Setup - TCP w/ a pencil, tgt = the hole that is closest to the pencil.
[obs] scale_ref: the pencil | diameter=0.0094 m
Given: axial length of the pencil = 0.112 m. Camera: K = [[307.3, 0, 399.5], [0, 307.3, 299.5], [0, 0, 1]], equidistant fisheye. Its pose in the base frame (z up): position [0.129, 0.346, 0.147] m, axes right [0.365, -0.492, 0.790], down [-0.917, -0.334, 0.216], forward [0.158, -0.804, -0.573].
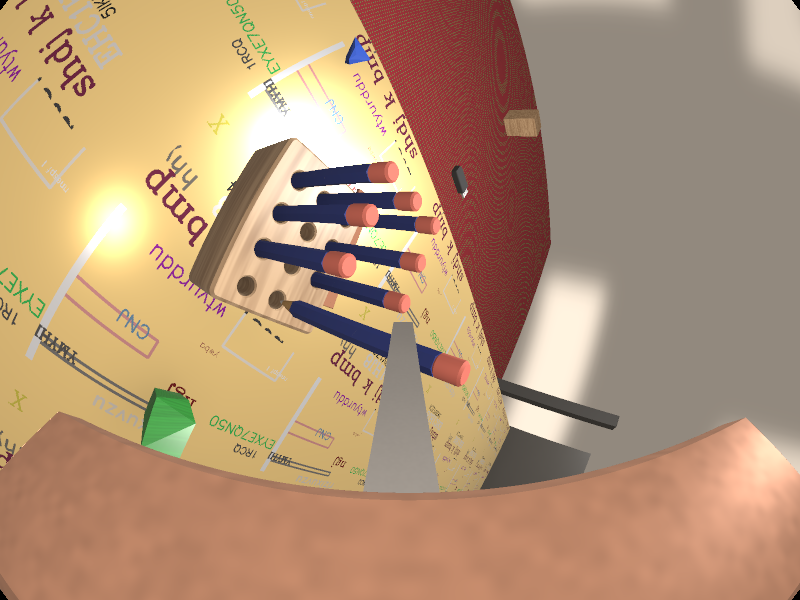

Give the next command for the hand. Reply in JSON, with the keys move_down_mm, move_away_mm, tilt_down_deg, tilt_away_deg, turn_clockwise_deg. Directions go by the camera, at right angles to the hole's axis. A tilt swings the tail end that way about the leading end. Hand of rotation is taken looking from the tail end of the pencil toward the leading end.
{"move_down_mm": 0.2, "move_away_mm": -0.2, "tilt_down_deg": 0, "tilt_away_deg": 0, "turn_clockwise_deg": 0}
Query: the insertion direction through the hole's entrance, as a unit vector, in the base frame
[0.00, 0.00, -1.00]
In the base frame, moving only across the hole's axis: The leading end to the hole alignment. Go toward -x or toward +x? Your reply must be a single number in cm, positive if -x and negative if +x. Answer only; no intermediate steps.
0.02
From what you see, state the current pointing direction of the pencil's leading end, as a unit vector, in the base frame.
[0.00, 0.01, -1.00]
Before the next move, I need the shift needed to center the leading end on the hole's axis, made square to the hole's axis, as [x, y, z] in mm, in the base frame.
[-0.2, 0.2, 0.0]
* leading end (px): (280, 301)
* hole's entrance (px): (277, 300)
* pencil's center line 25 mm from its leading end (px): (306, 312)
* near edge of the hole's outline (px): (270, 297)
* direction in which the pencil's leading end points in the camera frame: [-0.79, -0.22, 0.57]
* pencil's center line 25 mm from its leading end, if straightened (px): (305, 312)
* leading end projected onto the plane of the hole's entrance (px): (277, 300)
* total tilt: 0.3°
